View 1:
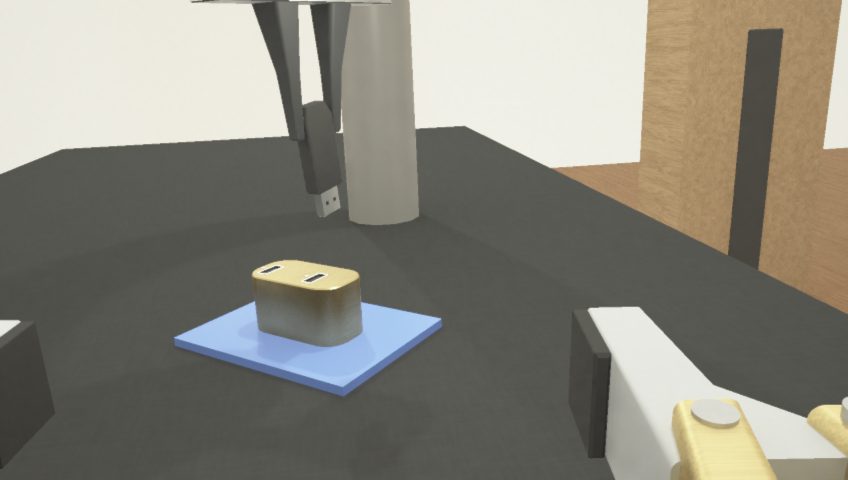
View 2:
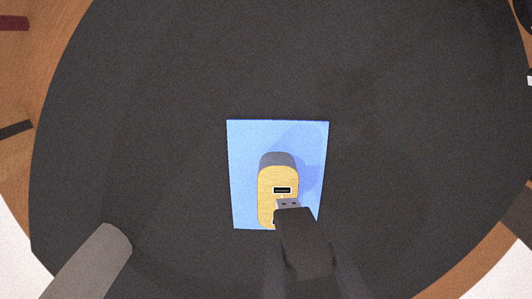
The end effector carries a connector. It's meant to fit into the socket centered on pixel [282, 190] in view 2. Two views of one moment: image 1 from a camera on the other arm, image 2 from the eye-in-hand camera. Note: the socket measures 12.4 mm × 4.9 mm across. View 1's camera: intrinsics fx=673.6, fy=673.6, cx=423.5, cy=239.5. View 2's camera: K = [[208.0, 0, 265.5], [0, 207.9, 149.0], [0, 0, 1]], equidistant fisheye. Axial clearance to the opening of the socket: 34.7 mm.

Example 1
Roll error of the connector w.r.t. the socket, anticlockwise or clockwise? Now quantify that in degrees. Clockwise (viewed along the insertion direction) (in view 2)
0.0 deg
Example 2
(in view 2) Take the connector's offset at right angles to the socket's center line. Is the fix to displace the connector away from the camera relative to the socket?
Yes
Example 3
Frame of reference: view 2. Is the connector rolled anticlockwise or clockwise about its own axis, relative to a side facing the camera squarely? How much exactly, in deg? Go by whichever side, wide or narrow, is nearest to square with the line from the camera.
clockwise, 20.5 deg
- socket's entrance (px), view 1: (314, 278)
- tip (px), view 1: (329, 211)
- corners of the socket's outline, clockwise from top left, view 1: (302, 281), (319, 273), (326, 274), (310, 282)
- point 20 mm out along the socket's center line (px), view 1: (311, 238)
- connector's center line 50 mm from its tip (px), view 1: (310, 105)
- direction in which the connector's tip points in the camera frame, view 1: [0.10, 0.91, 0.40]
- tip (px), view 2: (286, 201)
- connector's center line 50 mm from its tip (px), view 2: (313, 272)
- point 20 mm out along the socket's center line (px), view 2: (283, 205)
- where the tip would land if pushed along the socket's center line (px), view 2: (283, 174)
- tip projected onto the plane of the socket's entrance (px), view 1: (334, 282)
